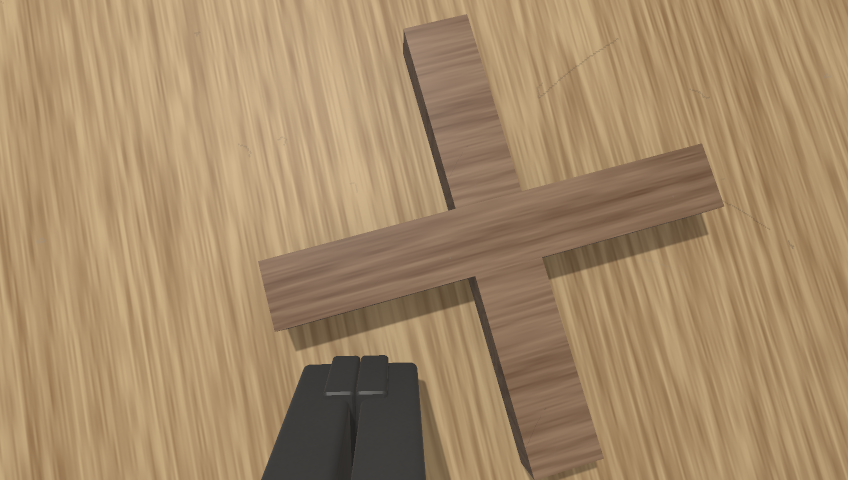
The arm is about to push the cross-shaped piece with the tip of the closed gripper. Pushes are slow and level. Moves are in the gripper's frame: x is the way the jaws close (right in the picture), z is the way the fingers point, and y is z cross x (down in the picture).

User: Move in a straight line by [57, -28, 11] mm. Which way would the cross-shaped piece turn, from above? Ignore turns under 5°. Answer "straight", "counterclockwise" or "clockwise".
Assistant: counterclockwise

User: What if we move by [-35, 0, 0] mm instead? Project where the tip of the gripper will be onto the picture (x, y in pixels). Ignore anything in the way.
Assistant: [224, 400]
